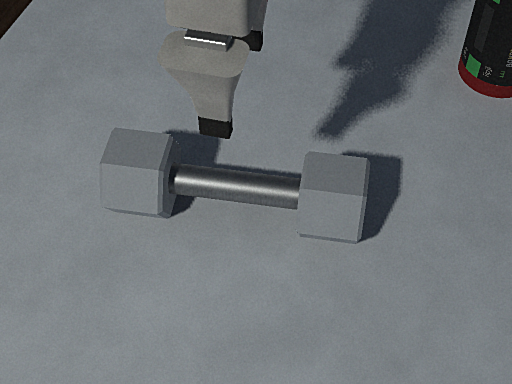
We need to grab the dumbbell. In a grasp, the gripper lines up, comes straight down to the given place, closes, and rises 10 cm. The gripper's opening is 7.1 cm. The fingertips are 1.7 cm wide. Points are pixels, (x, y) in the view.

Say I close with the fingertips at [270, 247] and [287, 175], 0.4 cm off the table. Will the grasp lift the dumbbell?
Yes

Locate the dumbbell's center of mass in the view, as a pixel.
[235, 186]
